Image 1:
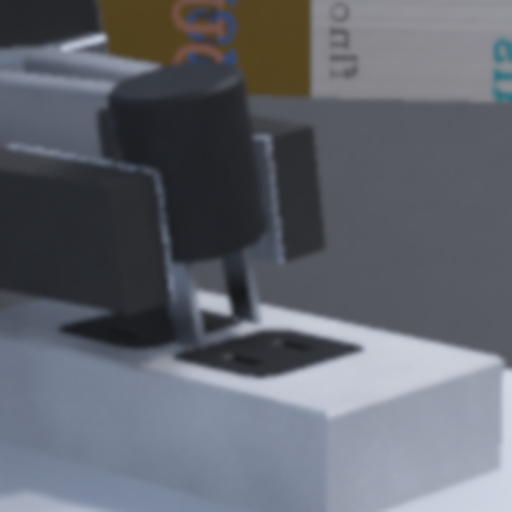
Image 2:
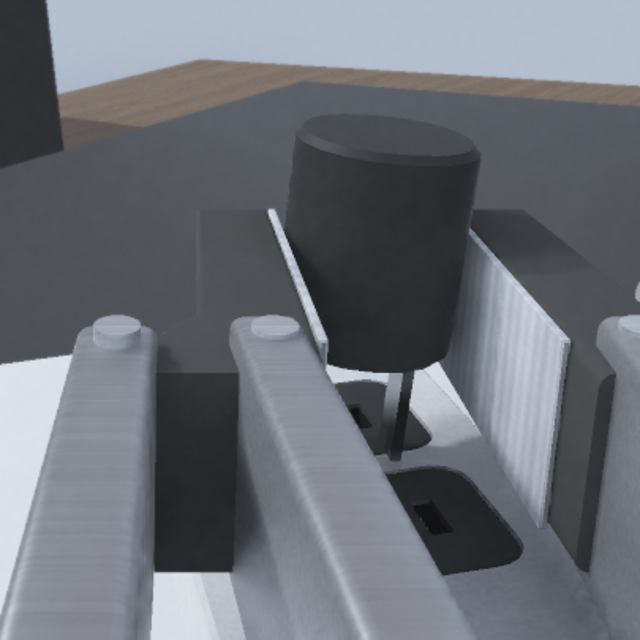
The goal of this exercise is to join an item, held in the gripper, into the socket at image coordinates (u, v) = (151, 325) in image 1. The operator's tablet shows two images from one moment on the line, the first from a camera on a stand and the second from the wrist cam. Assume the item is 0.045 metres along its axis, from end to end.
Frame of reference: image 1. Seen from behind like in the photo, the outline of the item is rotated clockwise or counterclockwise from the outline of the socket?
clockwise
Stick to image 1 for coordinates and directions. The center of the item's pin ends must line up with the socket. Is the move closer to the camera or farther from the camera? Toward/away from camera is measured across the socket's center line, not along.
farther
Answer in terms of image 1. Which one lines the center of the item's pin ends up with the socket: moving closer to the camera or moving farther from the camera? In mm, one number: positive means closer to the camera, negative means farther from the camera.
-12.1
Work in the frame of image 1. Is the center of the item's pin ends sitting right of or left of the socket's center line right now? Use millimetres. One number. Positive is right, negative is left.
+11.7
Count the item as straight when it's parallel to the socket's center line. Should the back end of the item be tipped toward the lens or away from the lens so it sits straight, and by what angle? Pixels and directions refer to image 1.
Away from the lens, 4.4°
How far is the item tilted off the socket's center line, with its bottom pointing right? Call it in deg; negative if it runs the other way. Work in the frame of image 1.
+8.9
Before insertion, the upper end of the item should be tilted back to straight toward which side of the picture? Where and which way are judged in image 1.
Right
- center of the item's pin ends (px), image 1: [219, 334]
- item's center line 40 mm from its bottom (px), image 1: [179, 107]
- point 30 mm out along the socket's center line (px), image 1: [148, 154]
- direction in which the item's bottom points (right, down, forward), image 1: [0.14, 0.89, 0.44]
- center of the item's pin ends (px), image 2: [343, 448]
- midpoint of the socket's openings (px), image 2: [381, 524]
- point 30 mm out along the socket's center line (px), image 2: [370, 295]
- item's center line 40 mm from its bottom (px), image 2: [382, 169]
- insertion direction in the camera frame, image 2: [0.10, 0.97, 0.24]
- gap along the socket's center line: 1.4 mm
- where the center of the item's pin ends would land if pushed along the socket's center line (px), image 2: [343, 457]
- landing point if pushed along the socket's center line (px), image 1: [219, 342]
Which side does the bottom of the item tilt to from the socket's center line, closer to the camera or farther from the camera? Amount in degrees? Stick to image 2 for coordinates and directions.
farther, 0.6°
